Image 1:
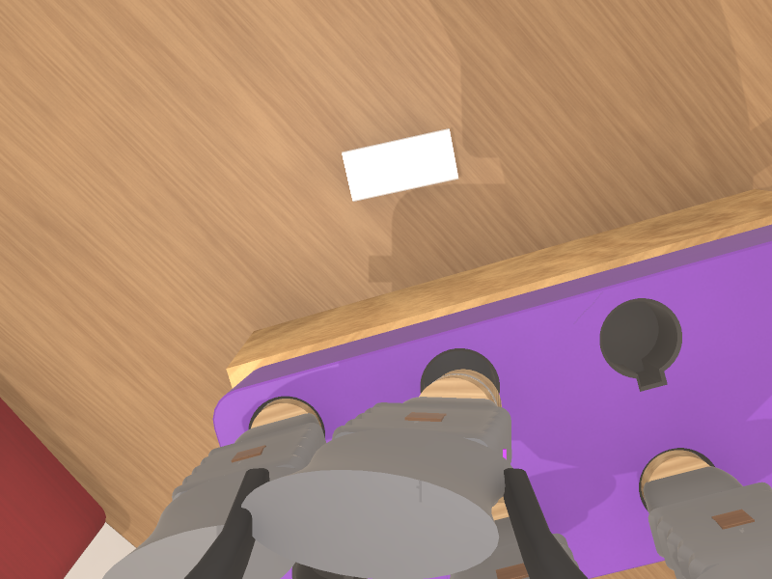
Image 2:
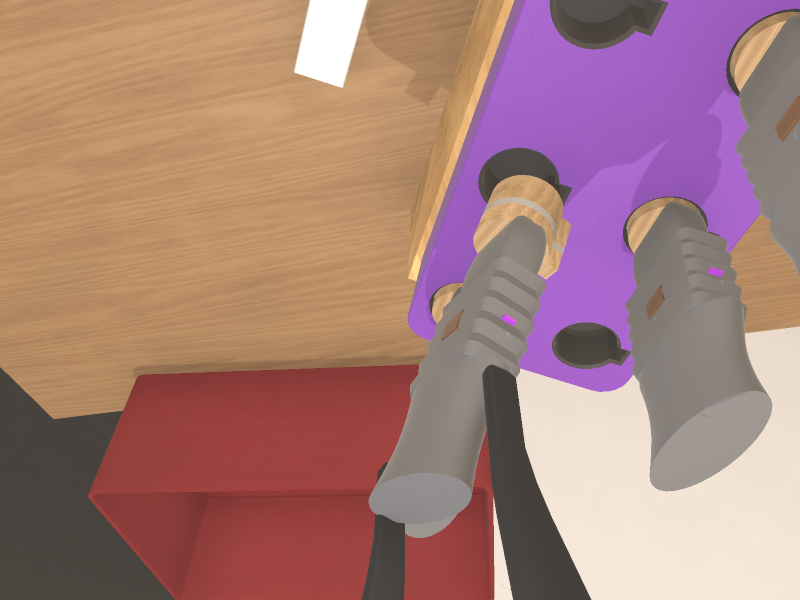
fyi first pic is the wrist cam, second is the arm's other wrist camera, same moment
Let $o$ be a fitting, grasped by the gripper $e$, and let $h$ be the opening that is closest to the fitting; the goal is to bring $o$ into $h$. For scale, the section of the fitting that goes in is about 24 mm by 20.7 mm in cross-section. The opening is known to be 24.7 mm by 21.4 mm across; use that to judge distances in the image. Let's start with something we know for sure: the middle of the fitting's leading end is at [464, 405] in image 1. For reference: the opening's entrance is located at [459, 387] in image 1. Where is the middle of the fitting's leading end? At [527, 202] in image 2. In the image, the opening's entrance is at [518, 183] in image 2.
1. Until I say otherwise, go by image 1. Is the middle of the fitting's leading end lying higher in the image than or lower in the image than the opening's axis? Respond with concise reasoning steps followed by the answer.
Tip at [464, 405], opening at [459, 387]
Gap along the axis ≈ 8.4 mm
Pushed straight in, it lands at [462, 397]
Its miss has a component of 10.1 px down in the image
Scale that way ≈ 3.34 px/mm
Offset = 10.1 / 3.34 = 3.0 mm
So: lower

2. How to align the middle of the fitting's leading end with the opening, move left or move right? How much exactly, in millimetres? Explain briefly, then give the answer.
Tip at [464, 405], opening at [459, 387]
Gap along the axis ≈ 8.4 mm
Pushed straight in, it lands at [462, 397]
Its miss has a component of 3.1 px right
Scale that way ≈ 3.43 px/mm
Offset = 3.1 / 3.43 = 0.9 mm
So: left, 0.9 mm

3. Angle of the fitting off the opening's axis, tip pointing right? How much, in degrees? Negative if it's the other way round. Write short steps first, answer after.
Tip at [464, 405]
50 mm back along its center line: [426, 449]
If it were straight, that would be at [482, 473]
The difference has a component of 55.8 px left
At about 4.93 px/mm, that's 55.8 / 4.93 = 11.3 mm
Its back end leans asin(11.3 / 50) = 13° that way, so its tip points right
So: 13

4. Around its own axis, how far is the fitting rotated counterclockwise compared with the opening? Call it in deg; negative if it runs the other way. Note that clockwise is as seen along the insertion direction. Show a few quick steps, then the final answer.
Across its tip, its midline runs from [430, 404] to [500, 406]
Matched to the opening, that would run from [432, 412] to [498, 397]
So it's rolled about 14° clockwise
So: -14

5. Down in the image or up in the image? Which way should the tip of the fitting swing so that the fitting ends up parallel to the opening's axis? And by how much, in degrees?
up, 5°

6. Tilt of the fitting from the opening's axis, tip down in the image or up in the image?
down
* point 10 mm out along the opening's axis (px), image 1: [462, 396]
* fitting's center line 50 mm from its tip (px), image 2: [476, 338]
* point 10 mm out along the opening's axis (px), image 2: [516, 202]
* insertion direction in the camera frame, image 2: [0.18, -0.66, 0.73]
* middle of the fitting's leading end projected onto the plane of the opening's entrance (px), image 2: [528, 186]

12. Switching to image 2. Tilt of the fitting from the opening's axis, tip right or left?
right

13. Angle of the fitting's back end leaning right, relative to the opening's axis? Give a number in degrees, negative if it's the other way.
-11
